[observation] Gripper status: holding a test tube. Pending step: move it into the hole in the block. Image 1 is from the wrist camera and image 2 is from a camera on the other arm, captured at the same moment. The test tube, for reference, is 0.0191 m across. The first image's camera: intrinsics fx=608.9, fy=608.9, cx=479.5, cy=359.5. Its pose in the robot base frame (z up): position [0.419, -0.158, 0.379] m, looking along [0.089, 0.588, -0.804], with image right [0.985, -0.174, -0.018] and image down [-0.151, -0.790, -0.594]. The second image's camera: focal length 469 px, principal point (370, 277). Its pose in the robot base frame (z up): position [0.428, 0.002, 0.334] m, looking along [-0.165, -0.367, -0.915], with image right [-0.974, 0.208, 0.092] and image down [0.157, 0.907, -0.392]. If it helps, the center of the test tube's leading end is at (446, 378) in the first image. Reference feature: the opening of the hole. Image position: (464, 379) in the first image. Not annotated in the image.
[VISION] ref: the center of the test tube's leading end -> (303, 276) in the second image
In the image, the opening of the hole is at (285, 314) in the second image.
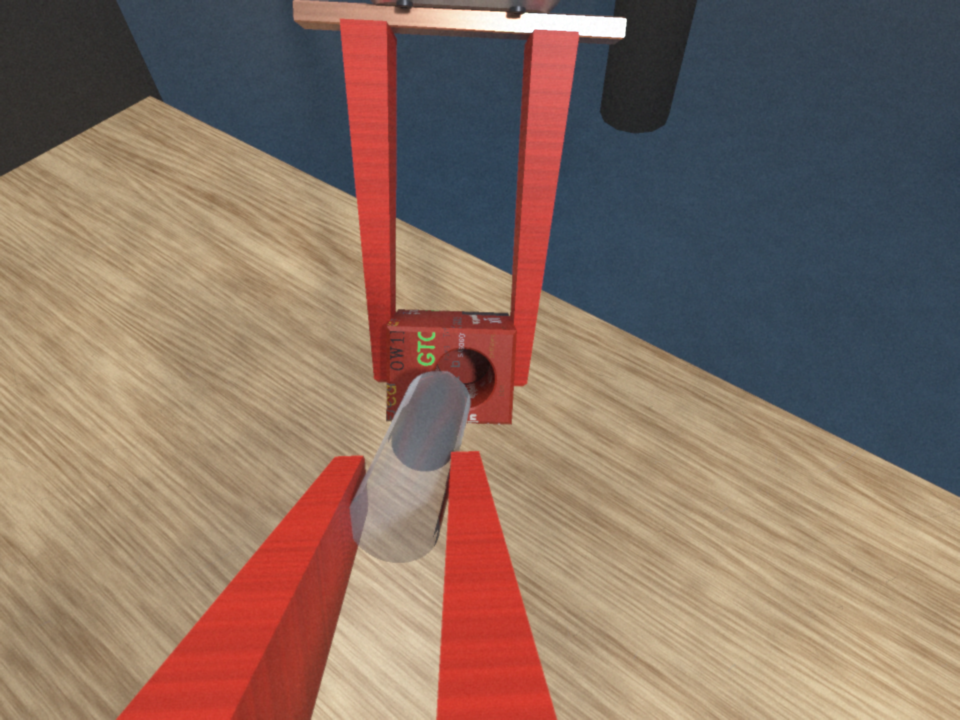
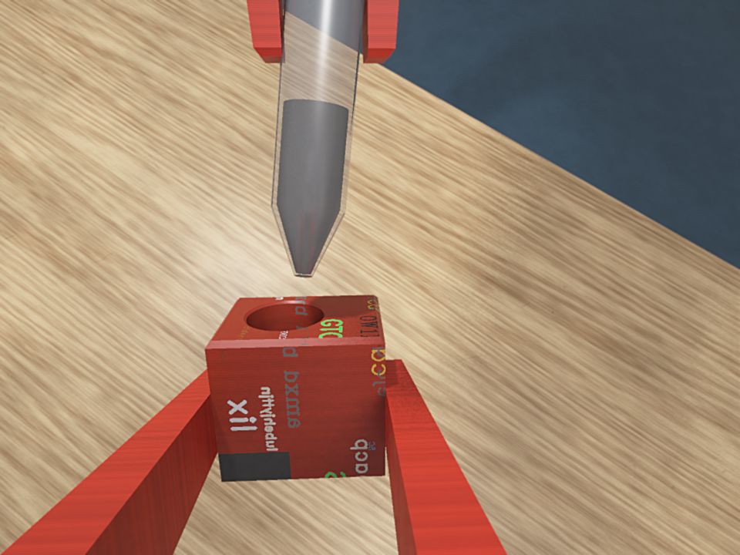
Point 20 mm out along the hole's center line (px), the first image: (464, 396)
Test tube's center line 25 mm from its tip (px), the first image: (433, 413)
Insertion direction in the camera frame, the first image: [-0.03, -0.23, 0.97]
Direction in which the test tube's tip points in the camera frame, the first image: [0.09, -0.36, 0.93]
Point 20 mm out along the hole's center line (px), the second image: (280, 244)
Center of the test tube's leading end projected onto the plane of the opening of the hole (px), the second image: (305, 318)
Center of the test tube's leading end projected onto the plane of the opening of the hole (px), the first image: (447, 369)
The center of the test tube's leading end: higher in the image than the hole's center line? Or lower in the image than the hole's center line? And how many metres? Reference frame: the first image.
Higher, 0.004 m
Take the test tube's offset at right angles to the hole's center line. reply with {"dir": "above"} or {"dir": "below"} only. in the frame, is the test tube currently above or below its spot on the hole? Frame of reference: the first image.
{"dir": "above"}
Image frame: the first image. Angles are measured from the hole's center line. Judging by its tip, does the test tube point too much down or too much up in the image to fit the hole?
up
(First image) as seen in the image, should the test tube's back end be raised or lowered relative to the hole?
it should be raised.
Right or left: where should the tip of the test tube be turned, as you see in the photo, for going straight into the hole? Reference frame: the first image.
left
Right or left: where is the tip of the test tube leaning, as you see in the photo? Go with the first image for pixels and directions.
right
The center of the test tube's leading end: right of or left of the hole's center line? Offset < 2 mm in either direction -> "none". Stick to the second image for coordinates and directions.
Right
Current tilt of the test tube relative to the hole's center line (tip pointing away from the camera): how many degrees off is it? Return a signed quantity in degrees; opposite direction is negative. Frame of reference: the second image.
-8
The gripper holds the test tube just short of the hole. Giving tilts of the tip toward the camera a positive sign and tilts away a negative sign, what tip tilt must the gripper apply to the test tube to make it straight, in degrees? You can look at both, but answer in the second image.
-8°
